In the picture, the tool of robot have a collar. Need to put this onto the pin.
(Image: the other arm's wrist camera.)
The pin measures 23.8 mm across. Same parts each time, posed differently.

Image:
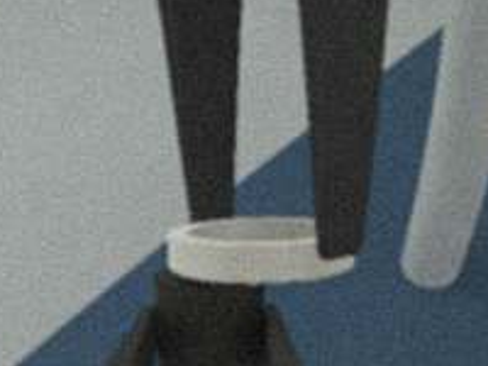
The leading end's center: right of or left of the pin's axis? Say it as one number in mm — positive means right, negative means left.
11.3
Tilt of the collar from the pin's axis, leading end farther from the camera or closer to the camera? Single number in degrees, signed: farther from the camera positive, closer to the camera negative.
0
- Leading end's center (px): (261, 263)

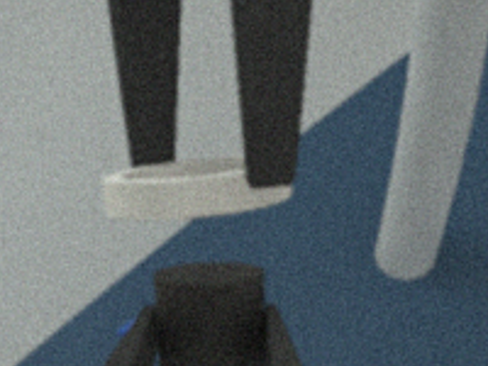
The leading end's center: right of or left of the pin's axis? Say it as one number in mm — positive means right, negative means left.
-1.7
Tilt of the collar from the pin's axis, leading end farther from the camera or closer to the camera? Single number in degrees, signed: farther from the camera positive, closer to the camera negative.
3
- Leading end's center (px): (198, 201)

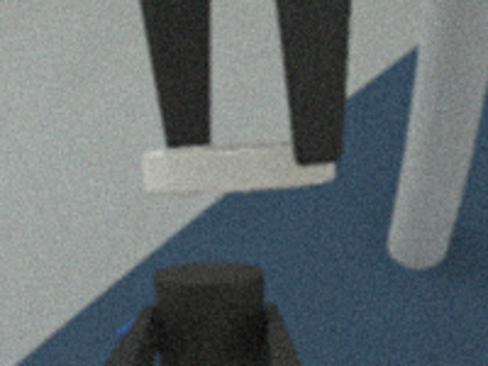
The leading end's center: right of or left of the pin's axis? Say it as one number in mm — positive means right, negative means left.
7.1
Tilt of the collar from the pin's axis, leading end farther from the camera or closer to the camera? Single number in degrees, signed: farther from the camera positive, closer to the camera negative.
1
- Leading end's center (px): (239, 181)

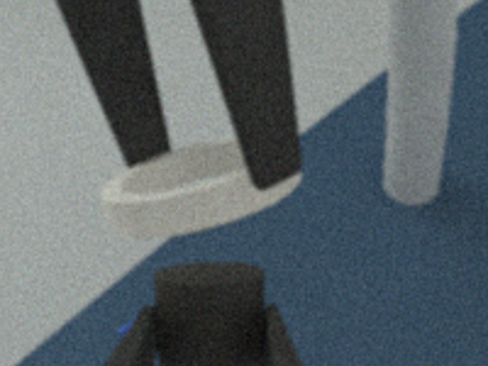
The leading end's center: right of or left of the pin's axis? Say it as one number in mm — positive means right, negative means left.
-0.3
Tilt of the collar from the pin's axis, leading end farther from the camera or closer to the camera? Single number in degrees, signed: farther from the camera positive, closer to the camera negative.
11
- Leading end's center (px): (205, 197)

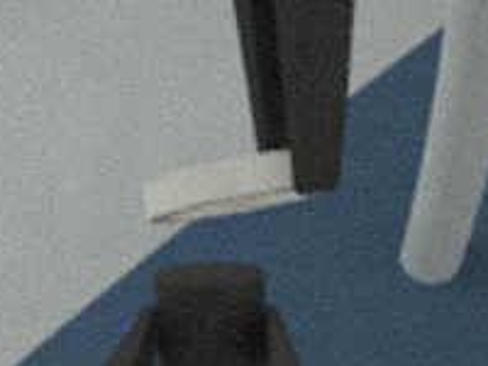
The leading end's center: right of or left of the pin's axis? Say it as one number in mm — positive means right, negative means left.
7.3
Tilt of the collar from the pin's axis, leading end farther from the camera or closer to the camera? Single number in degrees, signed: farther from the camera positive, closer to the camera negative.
-11
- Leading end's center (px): (241, 205)

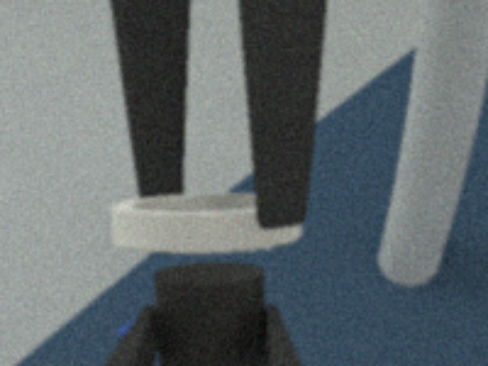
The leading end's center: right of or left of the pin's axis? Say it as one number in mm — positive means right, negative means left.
-0.2
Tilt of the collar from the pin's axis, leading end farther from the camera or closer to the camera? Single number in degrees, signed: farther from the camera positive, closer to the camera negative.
0
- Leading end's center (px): (206, 236)
